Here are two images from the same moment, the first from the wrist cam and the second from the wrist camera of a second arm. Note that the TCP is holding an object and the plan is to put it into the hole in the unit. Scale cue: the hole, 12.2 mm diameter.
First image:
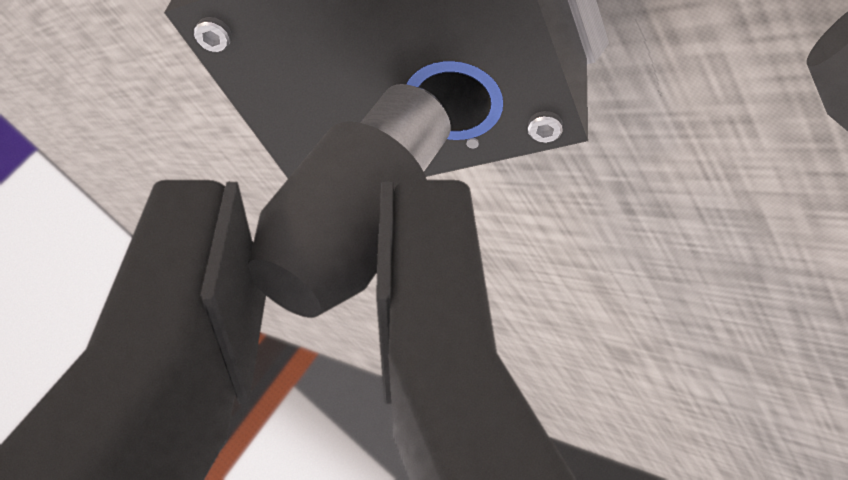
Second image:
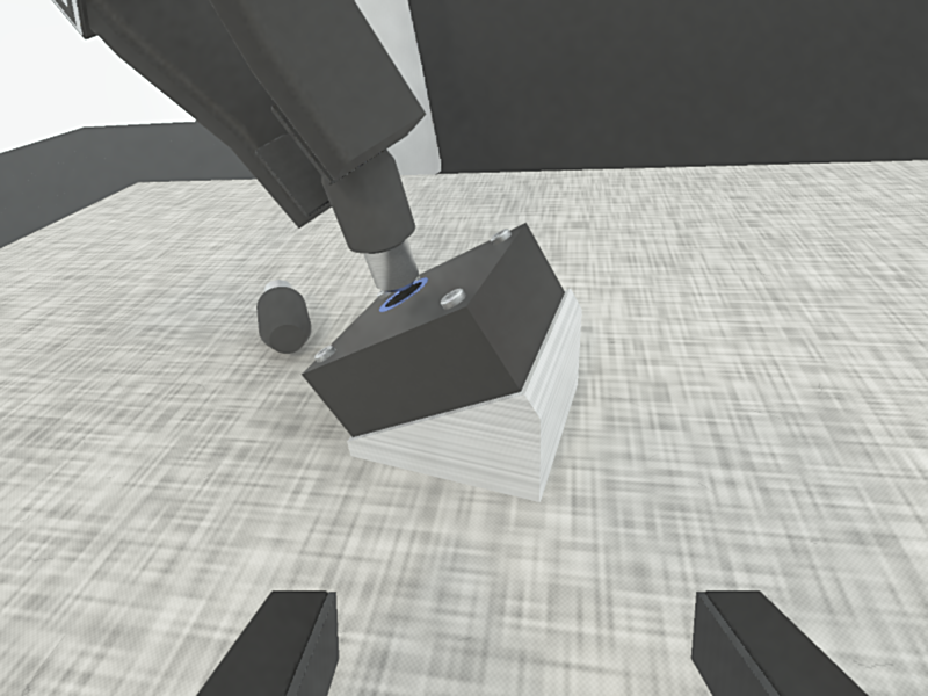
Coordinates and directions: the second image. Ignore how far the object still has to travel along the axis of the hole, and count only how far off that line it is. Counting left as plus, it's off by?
-0.6 mm
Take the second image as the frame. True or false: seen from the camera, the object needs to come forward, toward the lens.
False
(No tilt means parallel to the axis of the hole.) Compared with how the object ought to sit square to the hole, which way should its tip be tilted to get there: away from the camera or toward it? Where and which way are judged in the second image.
Toward it
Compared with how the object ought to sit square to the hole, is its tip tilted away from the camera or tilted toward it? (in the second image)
Away from the camera
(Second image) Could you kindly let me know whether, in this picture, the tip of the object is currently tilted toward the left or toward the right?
The tip is tilted toward the left.
